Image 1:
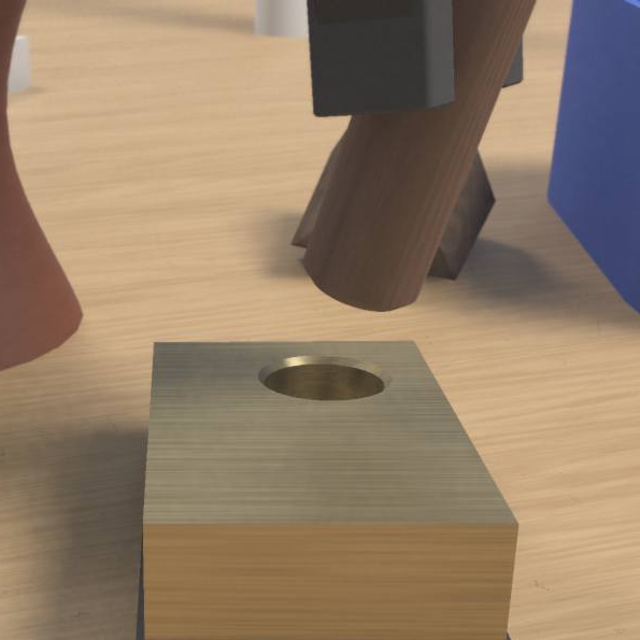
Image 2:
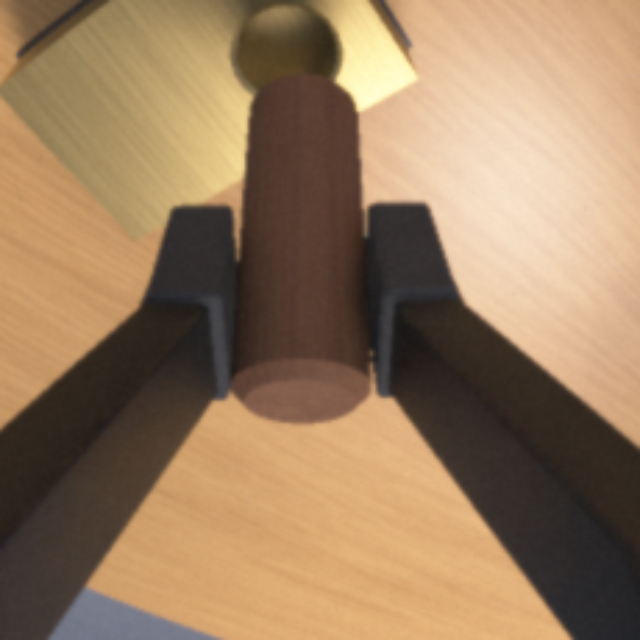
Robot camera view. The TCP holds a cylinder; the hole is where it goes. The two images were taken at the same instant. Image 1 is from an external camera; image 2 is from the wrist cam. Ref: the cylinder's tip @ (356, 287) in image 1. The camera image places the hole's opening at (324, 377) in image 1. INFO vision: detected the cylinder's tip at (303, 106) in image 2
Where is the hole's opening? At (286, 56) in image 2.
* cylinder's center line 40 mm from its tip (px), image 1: (445, 47)
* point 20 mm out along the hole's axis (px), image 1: (329, 260)
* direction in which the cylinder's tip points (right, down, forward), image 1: [-0.22, 0.82, 0.53]
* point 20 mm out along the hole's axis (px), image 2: (285, 101)
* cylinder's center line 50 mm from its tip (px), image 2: (301, 362)
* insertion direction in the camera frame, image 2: [-0.01, -0.58, 0.81]
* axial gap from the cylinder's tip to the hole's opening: 15.2 mm
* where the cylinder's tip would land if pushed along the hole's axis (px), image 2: (303, 72)
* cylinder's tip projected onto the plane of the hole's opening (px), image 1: (352, 375)

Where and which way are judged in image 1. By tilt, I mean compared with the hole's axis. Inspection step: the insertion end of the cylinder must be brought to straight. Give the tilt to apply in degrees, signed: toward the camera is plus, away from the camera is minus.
8.5°

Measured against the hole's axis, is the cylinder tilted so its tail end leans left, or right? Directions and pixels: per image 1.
right

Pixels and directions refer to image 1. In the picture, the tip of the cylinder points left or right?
left

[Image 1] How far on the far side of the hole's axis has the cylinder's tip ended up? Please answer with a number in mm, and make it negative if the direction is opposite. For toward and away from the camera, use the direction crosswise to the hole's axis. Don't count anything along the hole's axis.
1.4

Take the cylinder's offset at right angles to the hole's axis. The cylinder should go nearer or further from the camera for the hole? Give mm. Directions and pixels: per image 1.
Nearer, 1.4 mm.

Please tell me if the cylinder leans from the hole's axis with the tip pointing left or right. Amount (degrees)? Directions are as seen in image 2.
right, 0.5°

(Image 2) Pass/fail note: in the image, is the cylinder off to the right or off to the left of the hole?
Off to the right

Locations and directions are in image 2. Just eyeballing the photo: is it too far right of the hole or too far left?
It's too far right.

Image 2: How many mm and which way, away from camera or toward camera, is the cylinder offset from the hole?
3.5 mm away from the camera.
